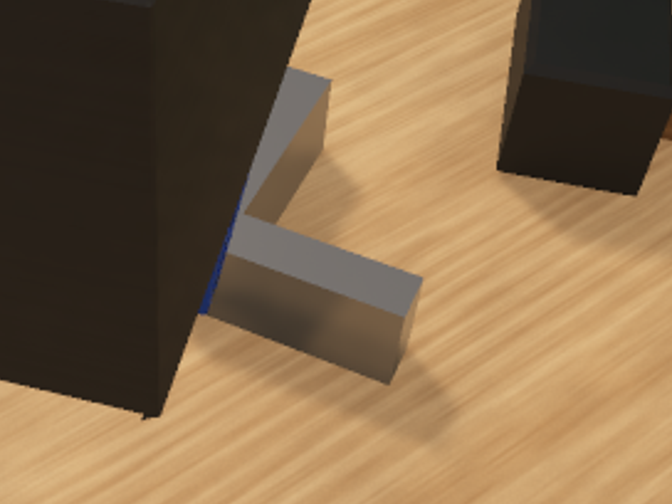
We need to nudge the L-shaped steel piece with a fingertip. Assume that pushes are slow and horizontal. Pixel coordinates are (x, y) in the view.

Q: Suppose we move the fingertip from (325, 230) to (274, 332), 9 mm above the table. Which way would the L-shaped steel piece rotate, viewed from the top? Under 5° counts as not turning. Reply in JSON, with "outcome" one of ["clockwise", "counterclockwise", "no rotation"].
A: {"outcome": "clockwise"}
